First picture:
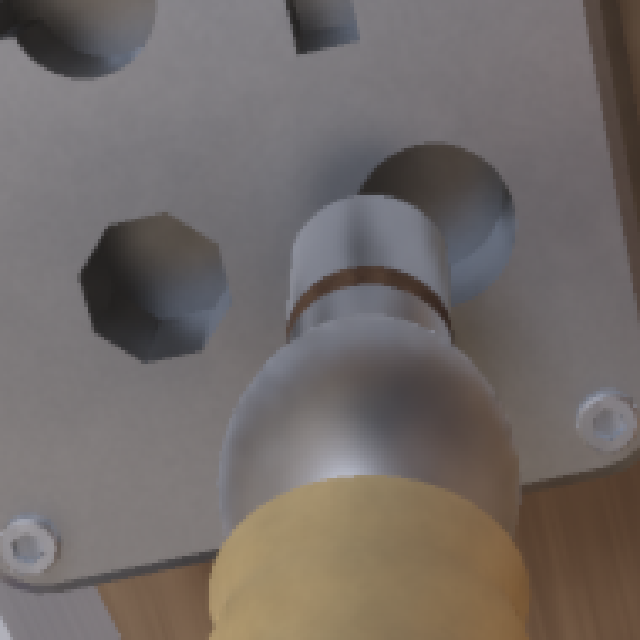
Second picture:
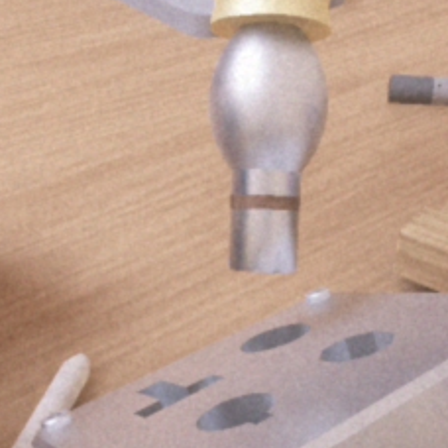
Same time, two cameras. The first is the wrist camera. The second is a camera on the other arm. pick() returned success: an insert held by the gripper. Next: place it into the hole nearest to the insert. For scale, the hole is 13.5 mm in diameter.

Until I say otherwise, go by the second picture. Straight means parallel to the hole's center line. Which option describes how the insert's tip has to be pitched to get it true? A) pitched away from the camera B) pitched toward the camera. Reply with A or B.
A
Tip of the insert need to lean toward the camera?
No
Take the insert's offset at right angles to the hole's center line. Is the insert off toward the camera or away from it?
toward
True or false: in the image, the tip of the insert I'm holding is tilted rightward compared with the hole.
False
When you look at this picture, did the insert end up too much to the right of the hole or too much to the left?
right
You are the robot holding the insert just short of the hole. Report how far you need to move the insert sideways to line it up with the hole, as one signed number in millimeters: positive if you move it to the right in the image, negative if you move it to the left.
-2 mm
